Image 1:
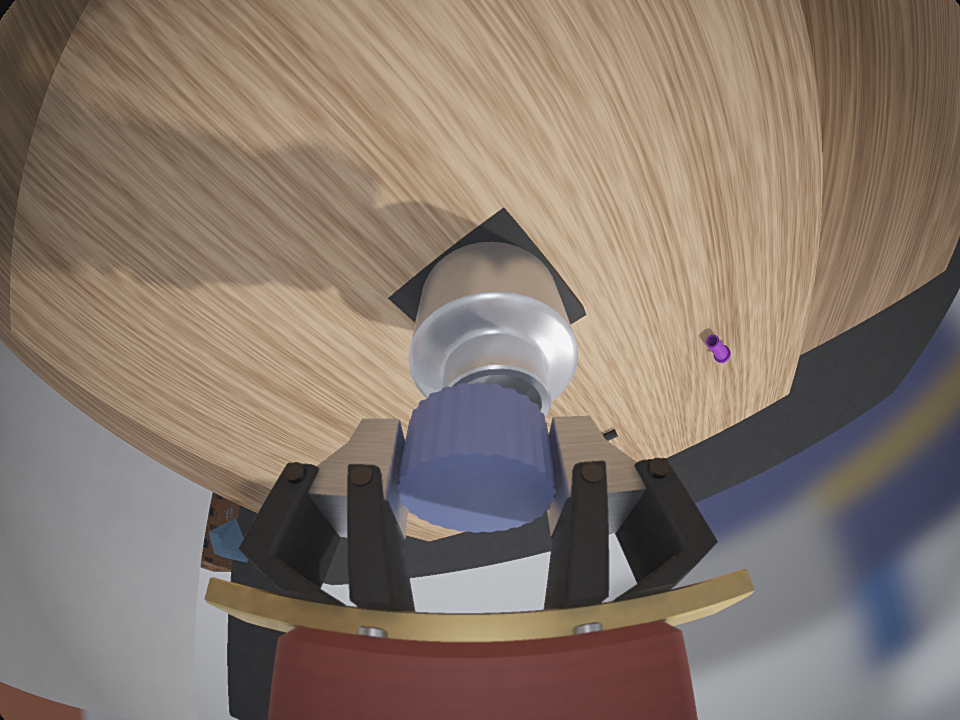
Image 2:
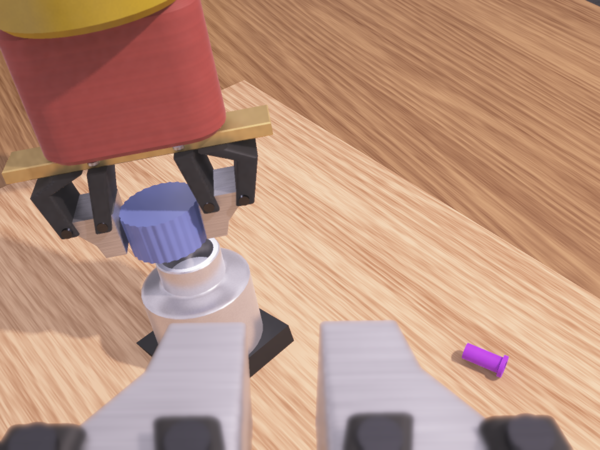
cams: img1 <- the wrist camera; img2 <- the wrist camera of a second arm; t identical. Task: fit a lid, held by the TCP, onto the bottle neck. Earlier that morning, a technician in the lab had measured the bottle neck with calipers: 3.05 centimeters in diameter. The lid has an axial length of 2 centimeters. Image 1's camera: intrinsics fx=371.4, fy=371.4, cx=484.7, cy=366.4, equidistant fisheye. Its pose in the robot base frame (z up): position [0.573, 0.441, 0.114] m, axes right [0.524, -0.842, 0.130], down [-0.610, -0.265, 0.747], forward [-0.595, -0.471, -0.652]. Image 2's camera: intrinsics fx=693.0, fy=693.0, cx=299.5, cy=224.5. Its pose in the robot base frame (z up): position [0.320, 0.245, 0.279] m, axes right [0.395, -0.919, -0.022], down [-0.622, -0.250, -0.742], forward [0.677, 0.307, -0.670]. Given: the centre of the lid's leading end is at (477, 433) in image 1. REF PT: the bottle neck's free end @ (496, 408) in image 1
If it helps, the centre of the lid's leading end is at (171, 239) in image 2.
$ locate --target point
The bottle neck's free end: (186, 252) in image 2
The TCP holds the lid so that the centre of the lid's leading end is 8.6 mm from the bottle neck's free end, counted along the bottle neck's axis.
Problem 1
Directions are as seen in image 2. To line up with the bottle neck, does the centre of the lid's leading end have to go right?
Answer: yes

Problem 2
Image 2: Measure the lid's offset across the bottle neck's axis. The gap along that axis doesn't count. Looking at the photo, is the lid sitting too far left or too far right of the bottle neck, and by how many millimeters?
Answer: Too far left, 5.2 mm

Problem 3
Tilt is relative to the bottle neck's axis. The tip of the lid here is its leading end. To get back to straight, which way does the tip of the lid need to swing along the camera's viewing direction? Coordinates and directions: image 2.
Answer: Away from the camera

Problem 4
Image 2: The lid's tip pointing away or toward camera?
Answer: toward
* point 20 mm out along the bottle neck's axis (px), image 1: (500, 470)
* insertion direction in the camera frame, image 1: [-0.03, -0.66, 0.75]
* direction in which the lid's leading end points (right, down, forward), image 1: [0.01, -0.64, 0.77]
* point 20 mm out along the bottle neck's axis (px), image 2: (176, 216)
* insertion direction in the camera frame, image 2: [0.14, 0.81, 0.57]
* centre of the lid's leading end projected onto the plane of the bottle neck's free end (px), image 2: (175, 254)
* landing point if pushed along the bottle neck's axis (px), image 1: (477, 408)

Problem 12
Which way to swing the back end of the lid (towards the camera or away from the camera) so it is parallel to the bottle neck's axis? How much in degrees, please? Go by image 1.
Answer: 2° away

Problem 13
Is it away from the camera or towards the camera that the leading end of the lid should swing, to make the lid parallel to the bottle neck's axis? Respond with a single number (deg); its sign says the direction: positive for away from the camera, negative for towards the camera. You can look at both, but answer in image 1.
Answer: -2
